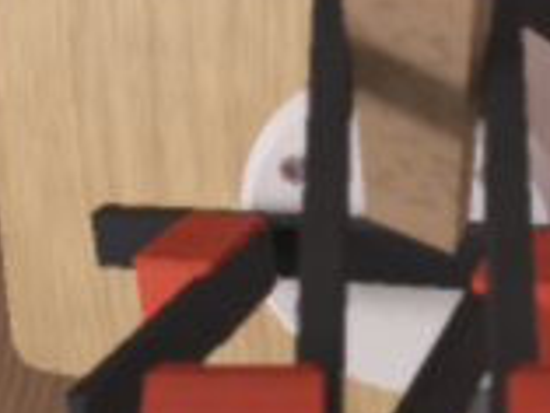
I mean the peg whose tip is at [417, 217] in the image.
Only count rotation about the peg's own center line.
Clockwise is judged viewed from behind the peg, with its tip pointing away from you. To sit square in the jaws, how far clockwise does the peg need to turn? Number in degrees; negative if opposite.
-23.7

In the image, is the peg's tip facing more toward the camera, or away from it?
away

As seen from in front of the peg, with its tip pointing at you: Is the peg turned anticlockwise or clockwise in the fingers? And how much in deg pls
anticlockwise, 23.7 degrees
